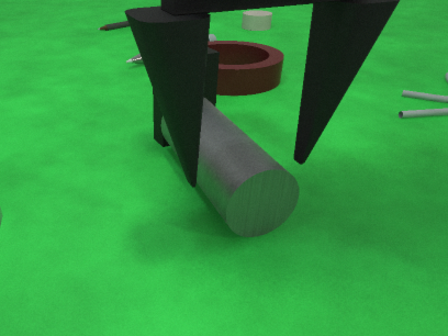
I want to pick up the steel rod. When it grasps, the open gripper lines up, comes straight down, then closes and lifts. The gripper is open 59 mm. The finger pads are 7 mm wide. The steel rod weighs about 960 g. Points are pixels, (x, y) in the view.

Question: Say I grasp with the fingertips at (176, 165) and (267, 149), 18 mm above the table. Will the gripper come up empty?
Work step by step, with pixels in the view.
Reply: Way in: clear.
The fingers overlap it by 21 mm from their tips.
Width at the pads: 38 mm
Once gripped, the pads press on it head-on.
Weight: about 960 g
Center of mass: (219, 156), 1 mm horizontally from the middle of where it's gripped
The pads can hold that.
Answer: No.
